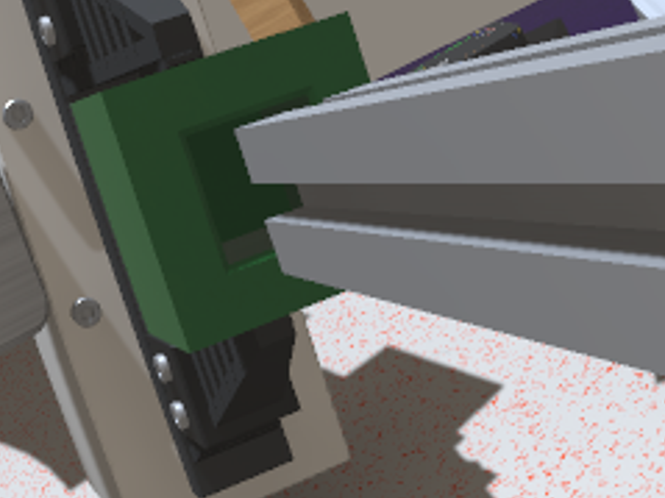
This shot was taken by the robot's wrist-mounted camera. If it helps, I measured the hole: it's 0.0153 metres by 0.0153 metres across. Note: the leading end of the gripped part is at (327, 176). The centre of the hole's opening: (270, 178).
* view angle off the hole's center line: 18 deg
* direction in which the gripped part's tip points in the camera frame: [-0.26, -0.02, 0.97]
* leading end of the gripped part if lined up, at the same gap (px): (327, 177)
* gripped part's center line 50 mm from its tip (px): (547, 173)
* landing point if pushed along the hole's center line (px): (270, 178)
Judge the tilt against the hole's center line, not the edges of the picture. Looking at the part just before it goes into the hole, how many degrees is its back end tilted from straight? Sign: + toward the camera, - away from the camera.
+4°
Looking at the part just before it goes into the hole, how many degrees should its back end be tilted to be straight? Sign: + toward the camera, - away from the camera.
-4°
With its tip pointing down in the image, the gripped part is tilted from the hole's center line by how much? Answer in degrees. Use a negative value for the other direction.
0
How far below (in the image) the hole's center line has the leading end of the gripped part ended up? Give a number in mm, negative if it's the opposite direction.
0
